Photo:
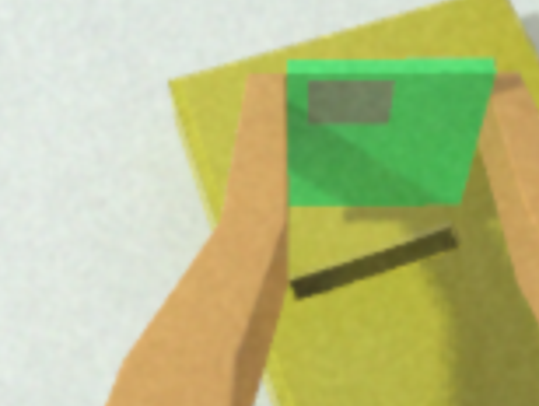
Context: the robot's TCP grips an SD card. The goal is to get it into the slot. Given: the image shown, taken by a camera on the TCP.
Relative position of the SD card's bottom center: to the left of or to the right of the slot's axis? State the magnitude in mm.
left, 2.0 mm

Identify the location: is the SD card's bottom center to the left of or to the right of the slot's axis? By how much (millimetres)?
left, 2.0 mm

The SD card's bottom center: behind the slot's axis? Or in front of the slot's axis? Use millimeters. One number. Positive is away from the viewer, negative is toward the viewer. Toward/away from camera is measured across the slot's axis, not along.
3.9

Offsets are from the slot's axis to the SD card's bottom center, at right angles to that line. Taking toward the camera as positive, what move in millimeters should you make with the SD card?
3.9 mm

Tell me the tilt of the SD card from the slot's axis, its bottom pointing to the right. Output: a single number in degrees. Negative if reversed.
0.8

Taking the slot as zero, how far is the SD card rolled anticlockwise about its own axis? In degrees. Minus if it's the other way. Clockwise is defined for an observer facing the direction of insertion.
-18.7

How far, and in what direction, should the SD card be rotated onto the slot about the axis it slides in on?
18.7 degrees counterclockwise

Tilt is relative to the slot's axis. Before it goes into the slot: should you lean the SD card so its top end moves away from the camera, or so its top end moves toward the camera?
toward

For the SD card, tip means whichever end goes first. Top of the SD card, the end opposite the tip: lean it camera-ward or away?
Camera-ward

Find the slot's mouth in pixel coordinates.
(375, 262)

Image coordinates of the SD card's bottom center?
(372, 200)

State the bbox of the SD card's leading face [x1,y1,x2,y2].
[285, 192, 459, 207]

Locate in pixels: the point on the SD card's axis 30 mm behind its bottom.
(390, 75)

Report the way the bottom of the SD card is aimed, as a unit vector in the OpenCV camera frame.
[0.00, 0.64, 0.76]

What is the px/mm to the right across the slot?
6.9

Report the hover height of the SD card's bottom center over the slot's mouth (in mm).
12.8 mm

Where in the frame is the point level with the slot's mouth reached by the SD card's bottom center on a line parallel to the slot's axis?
(366, 235)

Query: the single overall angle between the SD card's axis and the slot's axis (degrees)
4.4 degrees
